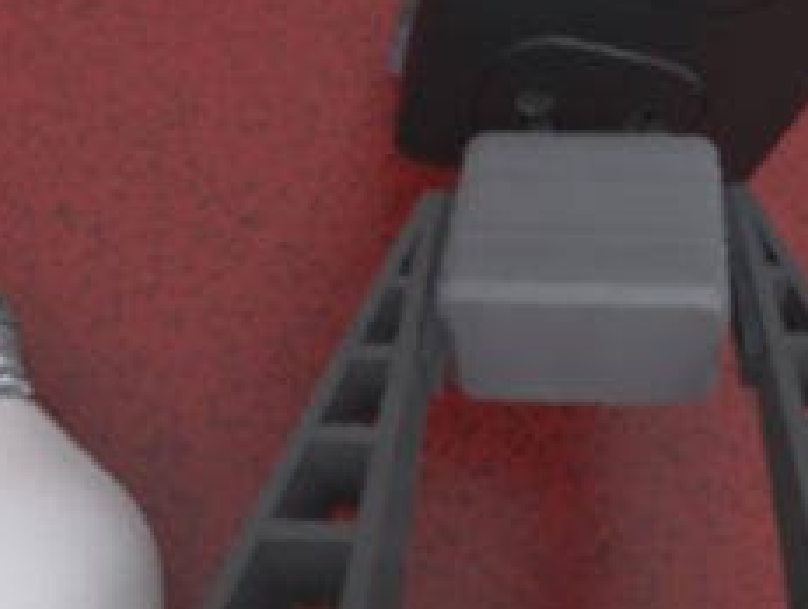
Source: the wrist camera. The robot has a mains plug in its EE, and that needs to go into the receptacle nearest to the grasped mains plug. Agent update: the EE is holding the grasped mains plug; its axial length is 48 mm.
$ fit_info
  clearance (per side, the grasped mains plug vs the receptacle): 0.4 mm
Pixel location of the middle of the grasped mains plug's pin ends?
(595, 129)
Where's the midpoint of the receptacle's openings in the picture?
(588, 112)
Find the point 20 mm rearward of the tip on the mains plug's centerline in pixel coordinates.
(591, 210)
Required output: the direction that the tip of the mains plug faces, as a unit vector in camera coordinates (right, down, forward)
[0.08, -0.67, 0.74]
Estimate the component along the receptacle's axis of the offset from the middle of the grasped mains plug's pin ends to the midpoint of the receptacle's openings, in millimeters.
1
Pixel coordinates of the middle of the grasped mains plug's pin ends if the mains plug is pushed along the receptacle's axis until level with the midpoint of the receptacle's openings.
(595, 124)
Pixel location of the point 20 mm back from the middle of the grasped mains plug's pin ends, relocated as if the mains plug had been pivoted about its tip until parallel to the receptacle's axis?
(600, 227)
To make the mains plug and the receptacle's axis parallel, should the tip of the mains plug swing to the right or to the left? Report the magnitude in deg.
4 degrees left
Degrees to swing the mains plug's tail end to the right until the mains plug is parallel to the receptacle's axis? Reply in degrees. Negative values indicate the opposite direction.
4
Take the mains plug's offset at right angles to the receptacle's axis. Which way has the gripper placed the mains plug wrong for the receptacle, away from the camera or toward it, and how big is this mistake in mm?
Away from the camera, 3 mm.
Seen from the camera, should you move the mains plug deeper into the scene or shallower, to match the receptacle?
Shallower
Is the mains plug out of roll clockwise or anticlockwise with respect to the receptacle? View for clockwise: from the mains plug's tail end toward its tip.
Anticlockwise
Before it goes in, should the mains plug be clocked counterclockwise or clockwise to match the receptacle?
clockwise
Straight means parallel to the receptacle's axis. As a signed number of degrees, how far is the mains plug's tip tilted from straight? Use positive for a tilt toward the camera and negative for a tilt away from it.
-12°
